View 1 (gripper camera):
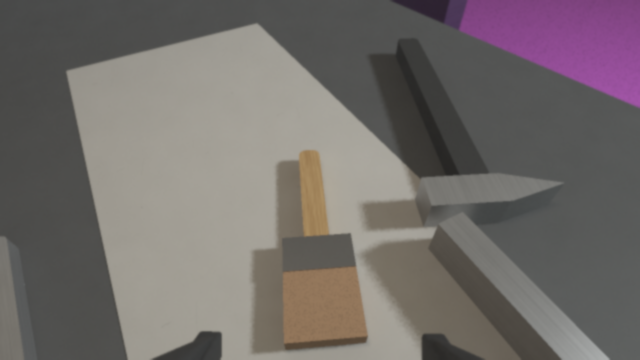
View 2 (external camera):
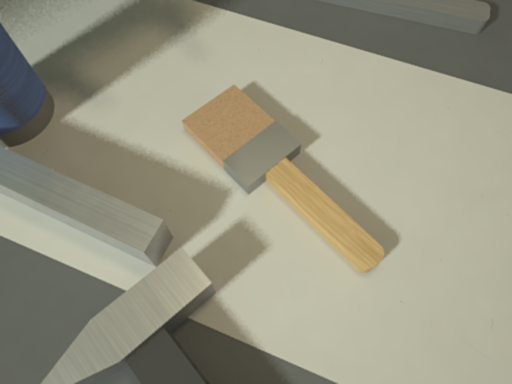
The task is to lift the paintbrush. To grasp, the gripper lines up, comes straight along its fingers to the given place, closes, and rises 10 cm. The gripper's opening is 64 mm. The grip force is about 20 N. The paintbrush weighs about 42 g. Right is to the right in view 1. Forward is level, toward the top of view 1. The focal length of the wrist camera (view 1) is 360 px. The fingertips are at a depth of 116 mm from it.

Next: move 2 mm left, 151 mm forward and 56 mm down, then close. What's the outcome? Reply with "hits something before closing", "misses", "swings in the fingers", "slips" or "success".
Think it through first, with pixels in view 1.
Open fingertips: (273, 151) and (362, 151)
Their height above the table: 50 mm
Way in: clear.
Between the pads: nothing. They close 51 mm short of it.
Answer: misses

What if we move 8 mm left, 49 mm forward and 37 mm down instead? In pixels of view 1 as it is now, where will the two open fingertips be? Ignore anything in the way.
(239, 264) and (369, 266)

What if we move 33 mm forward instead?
(238, 253) and (404, 255)
